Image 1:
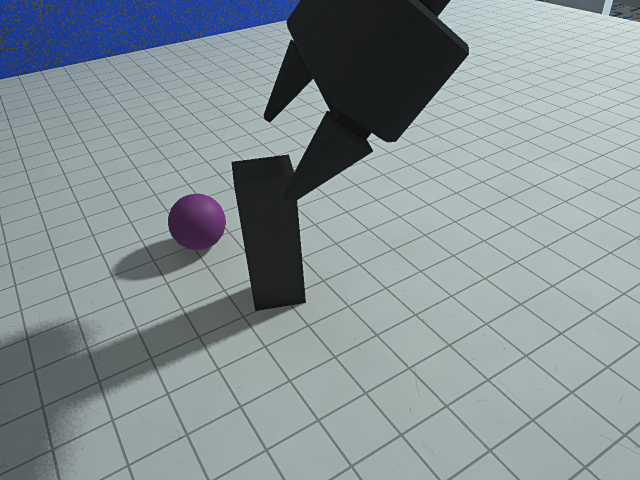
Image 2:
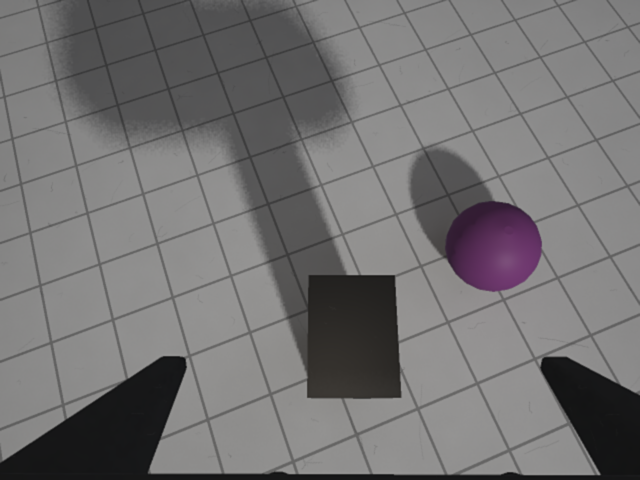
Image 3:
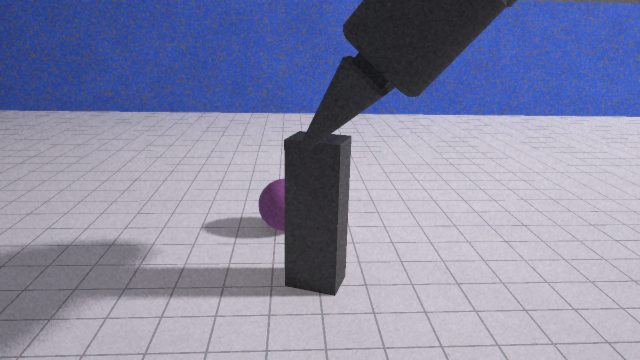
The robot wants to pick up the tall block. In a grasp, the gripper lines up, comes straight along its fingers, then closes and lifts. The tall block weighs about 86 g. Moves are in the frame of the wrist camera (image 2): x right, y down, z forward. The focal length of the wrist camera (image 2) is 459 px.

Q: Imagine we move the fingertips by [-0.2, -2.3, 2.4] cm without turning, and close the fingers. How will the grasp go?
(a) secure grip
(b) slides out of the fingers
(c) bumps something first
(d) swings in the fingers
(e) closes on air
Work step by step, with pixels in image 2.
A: Open fingertips: [200, 272] and [497, 272]
Their height above the table: 9.4 cm
Way in: clear.
The fingers overlap it by 1.3 cm from their tips.
Width at the pads: 2.5 cm
Once gripped, the pads press on it head-on.
Weight: about 86 g
Center of mass: [345, 351]
The pads can hold that.
Answer: a

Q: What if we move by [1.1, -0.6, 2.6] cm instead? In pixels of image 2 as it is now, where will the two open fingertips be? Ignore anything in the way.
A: [243, 323] and [536, 323]

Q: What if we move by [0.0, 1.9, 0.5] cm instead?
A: [191, 425] and [531, 426]

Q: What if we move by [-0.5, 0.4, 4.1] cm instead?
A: [205, 345] and [472, 345]

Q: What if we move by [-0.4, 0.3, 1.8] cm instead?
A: [190, 357] and [501, 357]
